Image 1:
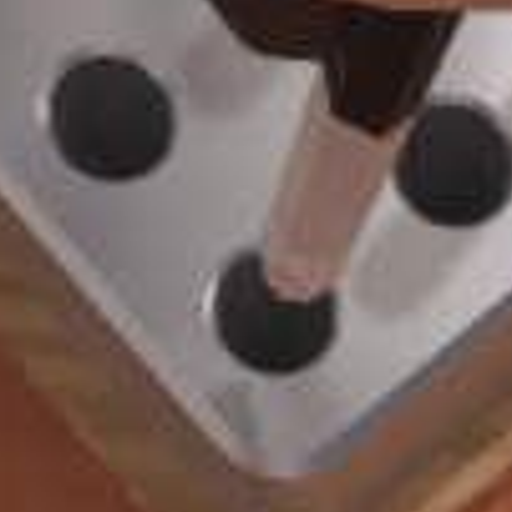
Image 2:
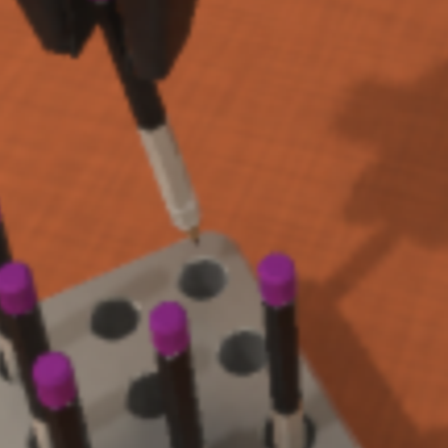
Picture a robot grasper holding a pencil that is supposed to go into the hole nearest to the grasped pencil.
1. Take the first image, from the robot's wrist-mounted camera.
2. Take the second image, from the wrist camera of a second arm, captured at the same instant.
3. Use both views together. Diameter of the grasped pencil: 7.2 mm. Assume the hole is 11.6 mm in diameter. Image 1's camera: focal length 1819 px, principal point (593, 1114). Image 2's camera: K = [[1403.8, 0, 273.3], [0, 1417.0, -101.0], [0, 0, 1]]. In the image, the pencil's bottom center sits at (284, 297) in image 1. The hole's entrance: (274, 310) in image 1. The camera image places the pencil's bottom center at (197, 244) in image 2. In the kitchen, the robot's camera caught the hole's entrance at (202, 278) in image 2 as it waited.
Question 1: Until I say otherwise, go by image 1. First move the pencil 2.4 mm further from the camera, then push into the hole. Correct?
No. Tilt the pencil's back end 9.9° to the left, pivoting on its bottom. Then make that move, and guide it straight in.
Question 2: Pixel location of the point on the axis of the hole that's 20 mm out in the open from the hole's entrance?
(265, 220)
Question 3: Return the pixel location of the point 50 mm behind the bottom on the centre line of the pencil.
(398, 17)
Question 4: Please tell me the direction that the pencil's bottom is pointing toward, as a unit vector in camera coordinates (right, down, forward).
[-0.31, -0.07, 0.95]
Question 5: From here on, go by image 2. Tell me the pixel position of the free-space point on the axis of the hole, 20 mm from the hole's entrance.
(195, 223)
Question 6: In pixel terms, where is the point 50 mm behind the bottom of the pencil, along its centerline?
(140, 89)
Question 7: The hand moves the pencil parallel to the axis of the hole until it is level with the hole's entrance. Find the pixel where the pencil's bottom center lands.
(200, 269)
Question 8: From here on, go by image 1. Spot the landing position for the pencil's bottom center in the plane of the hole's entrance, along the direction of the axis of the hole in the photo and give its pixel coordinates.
(287, 335)
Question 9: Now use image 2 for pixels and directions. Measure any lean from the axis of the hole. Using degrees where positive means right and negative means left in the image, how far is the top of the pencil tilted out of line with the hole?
-8.9°
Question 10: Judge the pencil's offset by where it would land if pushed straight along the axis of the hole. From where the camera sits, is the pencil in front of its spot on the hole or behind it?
behind
